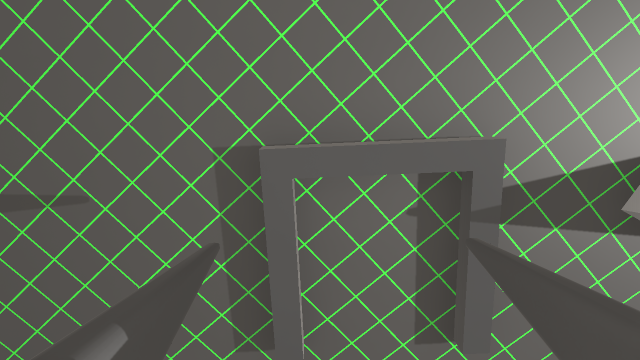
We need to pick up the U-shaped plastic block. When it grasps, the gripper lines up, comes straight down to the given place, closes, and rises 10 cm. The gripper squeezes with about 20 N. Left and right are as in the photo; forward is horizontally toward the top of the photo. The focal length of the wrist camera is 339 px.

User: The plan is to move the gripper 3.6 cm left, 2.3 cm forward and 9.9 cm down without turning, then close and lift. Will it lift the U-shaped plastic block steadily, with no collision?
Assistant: No

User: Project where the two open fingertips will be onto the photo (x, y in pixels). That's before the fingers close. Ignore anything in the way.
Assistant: (205, 156) and (355, 154)

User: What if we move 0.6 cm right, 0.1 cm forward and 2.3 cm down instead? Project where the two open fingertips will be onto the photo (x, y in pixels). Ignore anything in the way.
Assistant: (244, 224) and (456, 220)

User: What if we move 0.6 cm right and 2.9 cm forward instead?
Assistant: (229, 179) and (486, 174)

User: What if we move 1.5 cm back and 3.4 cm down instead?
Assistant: (239, 247) and (435, 243)
